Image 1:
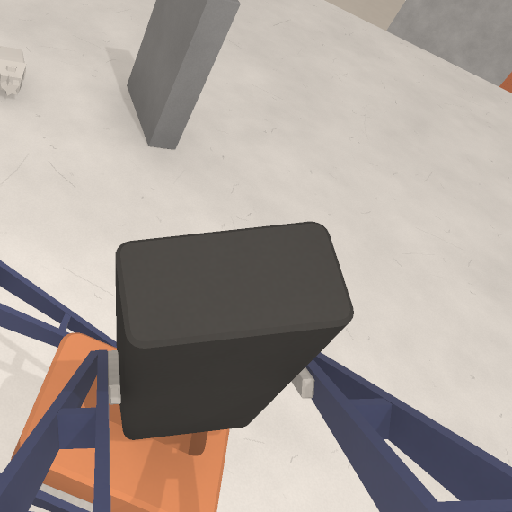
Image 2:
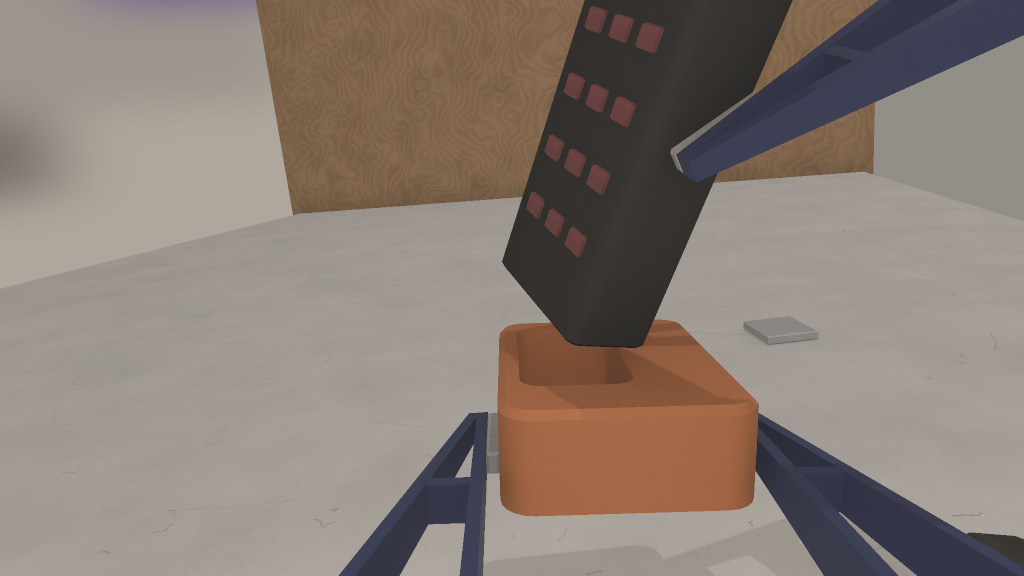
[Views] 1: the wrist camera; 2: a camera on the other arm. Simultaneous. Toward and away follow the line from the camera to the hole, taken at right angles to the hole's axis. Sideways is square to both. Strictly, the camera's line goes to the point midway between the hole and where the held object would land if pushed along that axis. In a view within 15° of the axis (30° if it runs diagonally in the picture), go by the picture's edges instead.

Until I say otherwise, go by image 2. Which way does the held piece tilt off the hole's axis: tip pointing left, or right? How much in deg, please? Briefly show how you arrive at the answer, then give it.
Tip at (567, 302)
50 mm back along its center line: (657, 59)
If it were straight, that would be at (564, 48)
The difference has a component of 89.5 px right
At about 5.47 px/mm, that's 89.5 / 5.47 = 16.4 mm
Its back end leans asin(16.4 / 50) = 19° that way, so its tip points left
Answer: Left, 19 degrees
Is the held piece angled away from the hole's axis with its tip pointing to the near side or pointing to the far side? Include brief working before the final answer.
If it were straight, the held piece would be seen about 77° from end-on
It's seen about 67° from end-on
Its back end leans 77 - 67 = 10° to the near side, so its tip points to the far side
Answer: Far side
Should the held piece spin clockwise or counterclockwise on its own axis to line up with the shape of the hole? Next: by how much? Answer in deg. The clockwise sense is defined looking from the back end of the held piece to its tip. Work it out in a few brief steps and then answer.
Across its tip, its midline runs from (532, 300) to (599, 305)
Matched to the hole, that would run from (529, 292) to (604, 313)
So it's rolled about 25° counterclockwise
Answer: Clockwise, 25 degrees
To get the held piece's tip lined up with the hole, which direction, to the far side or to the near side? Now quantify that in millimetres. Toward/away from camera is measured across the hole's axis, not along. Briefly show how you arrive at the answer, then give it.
Image 2: tip at (567, 302), hole at (568, 352)
Image 1: tip at (182, 400), hole at (149, 403)
Let g be the gap along the axis, d the offset away from image 2's camera, and s the offset to the right in image 2
s ≈ -0.2 mm
In image 2 it looks 10.3 mm out along the axis: 0.95 g + 0.3 d = 10.3
In image 1 it looks 6.7 mm across the axis (right is positive): 0.97 d + 0.23 s = 6.7
Solving: g = 8.6 mm, d = 7.0 mm
Answer: Near side, 7.0 mm
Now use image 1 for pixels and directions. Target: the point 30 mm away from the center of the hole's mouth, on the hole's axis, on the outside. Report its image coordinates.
(189, 350)
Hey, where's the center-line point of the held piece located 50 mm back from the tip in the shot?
(206, 342)
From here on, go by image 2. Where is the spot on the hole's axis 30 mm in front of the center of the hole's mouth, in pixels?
(566, 201)
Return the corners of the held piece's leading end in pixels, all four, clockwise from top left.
(501, 263), (564, 269), (641, 348), (570, 345)
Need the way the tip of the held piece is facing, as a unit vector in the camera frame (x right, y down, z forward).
[-0.29, 0.87, 0.39]
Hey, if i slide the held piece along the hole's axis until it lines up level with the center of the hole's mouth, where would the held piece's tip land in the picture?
(567, 343)
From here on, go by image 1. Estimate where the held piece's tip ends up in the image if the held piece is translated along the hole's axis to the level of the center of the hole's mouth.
(171, 413)
